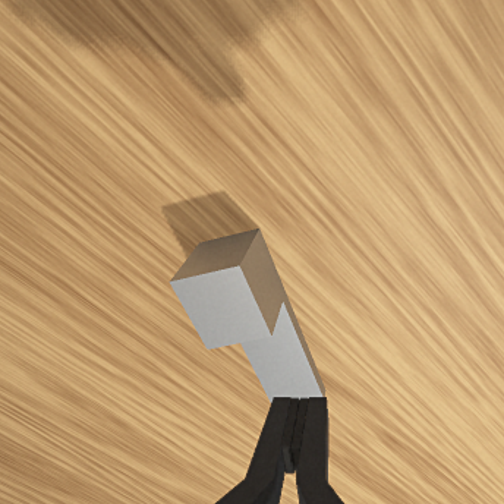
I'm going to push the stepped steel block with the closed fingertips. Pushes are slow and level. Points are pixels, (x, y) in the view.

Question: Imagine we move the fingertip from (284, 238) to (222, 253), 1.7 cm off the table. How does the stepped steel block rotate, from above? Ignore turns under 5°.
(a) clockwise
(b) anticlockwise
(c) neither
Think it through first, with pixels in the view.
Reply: In the view, it goes mostly left.
The center of mass is at (249, 310).
The push's line passes above the center of mass.
Pushing left, above the center of mass, turns it counterclockwise.
Answer: b
